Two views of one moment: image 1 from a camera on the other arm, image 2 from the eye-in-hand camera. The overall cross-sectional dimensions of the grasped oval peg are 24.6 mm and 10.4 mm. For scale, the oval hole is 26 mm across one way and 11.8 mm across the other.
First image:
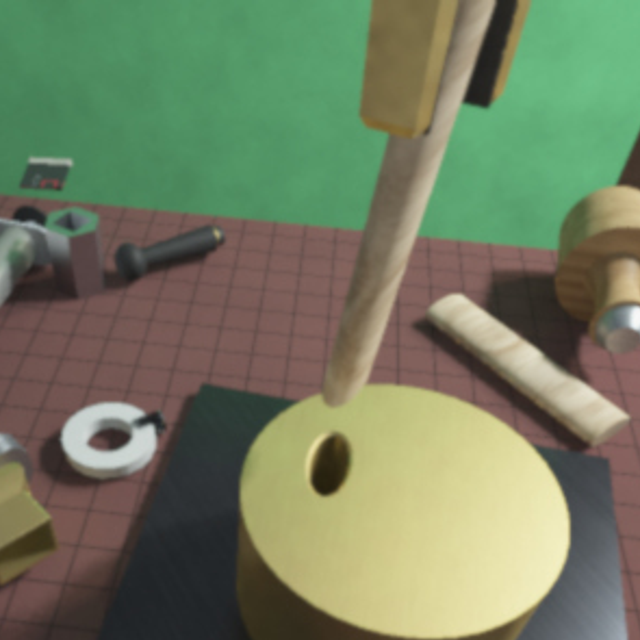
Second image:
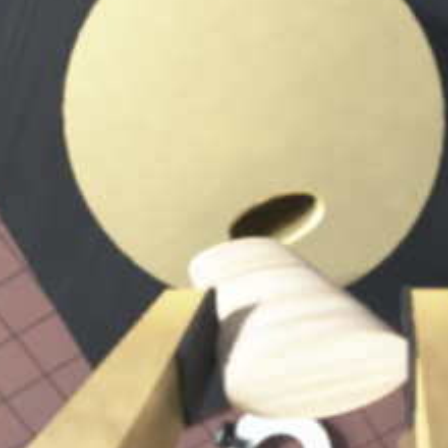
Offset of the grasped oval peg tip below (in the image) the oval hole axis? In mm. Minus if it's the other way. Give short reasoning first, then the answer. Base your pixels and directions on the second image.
Tip at (241, 261), oval hole at (274, 221)
Gap along the axis ≈ 25.3 mm
Pushed straight in, it lands at (240, 235)
Its miss has a component of 13.1 px down in the image
Scale that way ≈ 3.69 px/mm
Offset = 13.1 / 3.69 = 3.6 mm
So: 3.6
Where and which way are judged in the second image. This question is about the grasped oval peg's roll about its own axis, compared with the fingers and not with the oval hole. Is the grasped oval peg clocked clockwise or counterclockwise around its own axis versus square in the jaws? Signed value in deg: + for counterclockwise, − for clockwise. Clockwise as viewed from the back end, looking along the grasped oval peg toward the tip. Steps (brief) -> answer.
Across its tip, its midline runs from (191, 271) to (291, 252)
Square in the fingers, that would run from (190, 263) to (291, 259)
So it's rolled about 9° counterclockwise
So: 9
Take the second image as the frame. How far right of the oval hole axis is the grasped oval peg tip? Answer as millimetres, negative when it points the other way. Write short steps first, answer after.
Tip at (241, 261), oval hole at (274, 221)
Gap along the axis ≈ 25.3 mm
Pushed straight in, it lands at (240, 235)
Its miss has a component of 34.5 px left
Scale that way ≈ 3.8 px/mm
Offset = 34.5 / 3.8 = 9.1 mm
So: -9.1
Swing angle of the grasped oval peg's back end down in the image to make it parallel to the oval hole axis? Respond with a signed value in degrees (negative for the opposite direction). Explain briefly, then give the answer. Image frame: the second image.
Tip at (241, 261)
50 mm back along its center line: (270, 301)
If it were straight, that would be at (245, 336)
The difference has a component of 32.7 px up in the image
At about 5.16 px/mm, that's 32.7 / 5.16 = 6.3 mm
Its back end leans asin(6.3 / 50) = 7° that way, so its tip points down in the image
So: 7
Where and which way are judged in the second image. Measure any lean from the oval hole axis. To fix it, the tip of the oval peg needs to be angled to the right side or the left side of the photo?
It needs to be angled to the right side.
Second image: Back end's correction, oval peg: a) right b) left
b
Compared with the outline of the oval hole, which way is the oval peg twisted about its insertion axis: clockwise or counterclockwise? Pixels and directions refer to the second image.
It's twisted clockwise.
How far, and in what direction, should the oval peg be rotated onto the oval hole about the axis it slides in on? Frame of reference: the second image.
15 degrees counterclockwise
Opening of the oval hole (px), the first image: (329, 462)
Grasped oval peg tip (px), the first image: (346, 377)
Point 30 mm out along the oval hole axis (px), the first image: (343, 387)
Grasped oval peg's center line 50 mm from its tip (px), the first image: (391, 229)
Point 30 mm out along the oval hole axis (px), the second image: (280, 250)
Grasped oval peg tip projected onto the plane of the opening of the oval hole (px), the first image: (335, 440)
